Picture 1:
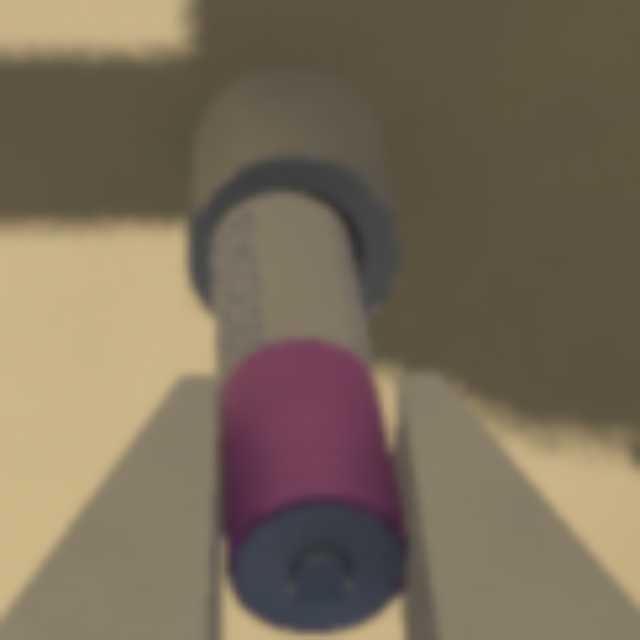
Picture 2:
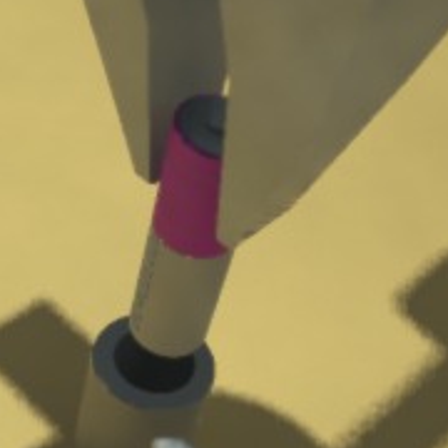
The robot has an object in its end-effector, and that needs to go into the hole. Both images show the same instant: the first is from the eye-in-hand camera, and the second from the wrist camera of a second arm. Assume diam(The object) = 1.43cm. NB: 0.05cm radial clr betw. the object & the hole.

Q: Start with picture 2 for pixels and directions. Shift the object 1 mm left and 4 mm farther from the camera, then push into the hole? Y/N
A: No. That move goes the wrong way. Swing the object's back end 5 deg farther from the camera, pivoting on its tip. Move the object 1 mm left and 4 mm closer to the camera. Then push it straight in.
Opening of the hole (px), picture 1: [293, 257]
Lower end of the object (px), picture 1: [280, 253]
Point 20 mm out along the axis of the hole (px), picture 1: [296, 345]
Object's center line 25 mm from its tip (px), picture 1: [297, 388]
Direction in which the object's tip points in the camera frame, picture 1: [-0.06, -0.60, 0.80]
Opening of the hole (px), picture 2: [154, 360]
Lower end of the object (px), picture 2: [167, 325]
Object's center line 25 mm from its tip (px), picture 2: [192, 235]
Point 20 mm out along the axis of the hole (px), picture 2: [174, 286]
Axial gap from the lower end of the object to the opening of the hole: 6 mm
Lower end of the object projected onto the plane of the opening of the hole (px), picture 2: [161, 346]
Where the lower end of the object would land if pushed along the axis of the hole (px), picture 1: [279, 229]
